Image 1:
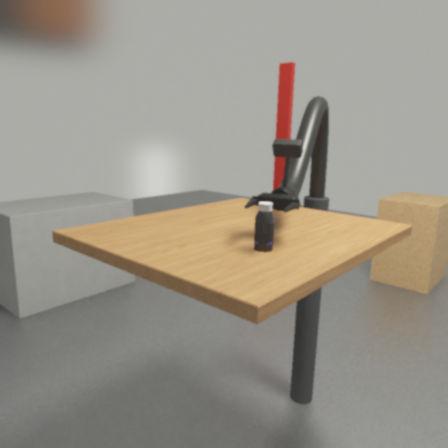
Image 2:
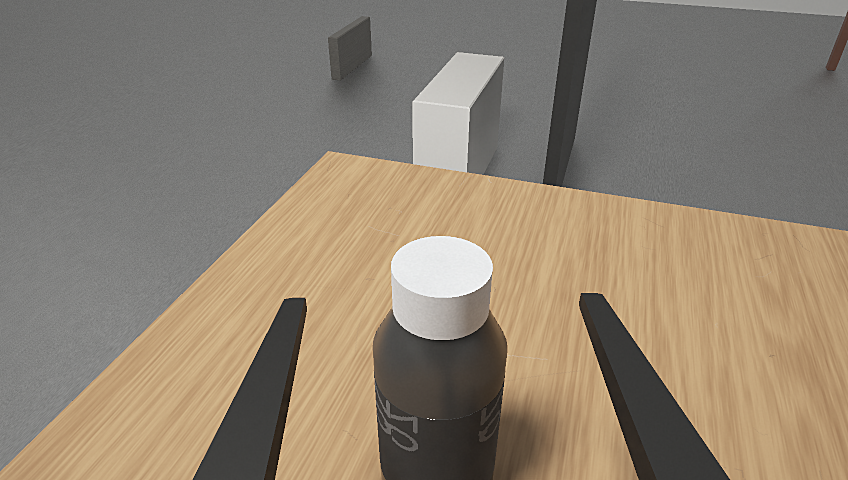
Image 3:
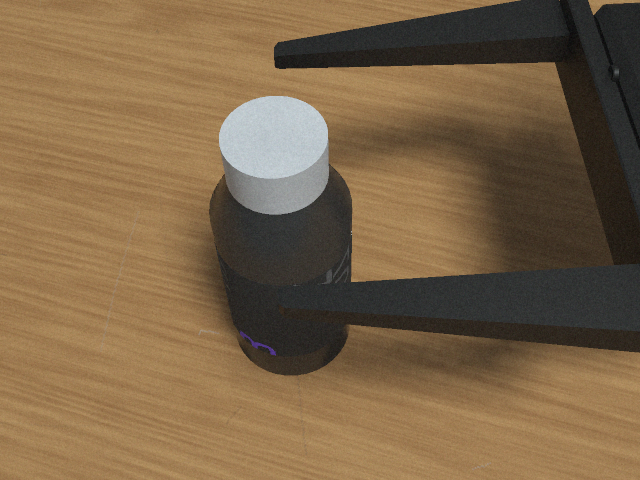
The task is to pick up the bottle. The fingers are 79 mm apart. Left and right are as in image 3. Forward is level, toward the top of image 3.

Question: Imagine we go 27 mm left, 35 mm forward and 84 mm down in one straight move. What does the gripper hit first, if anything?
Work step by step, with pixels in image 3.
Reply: Path of the gripper's tip: (276, 165) to (223, 235)
Height above the table: 87 mm to 3 mm
After 49 mm, a finger hits the bottle at (290, 307).
Answer: The bottle
